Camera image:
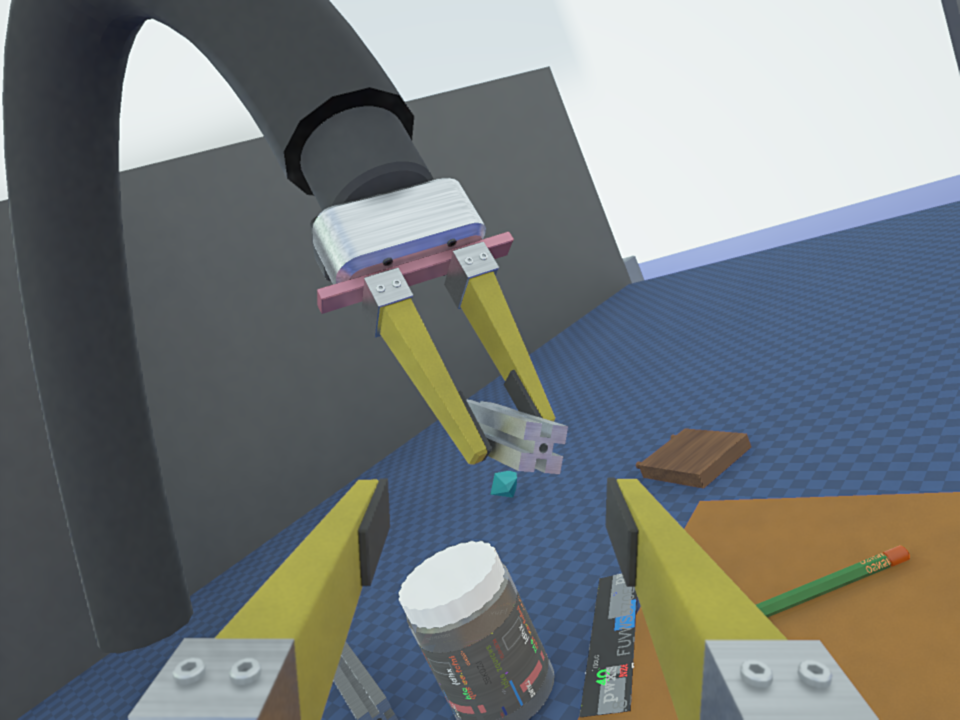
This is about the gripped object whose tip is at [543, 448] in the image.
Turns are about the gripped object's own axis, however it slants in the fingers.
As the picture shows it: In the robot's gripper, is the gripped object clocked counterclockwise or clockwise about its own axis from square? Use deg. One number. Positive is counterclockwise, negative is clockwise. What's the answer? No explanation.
-28
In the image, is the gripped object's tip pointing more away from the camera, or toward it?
toward
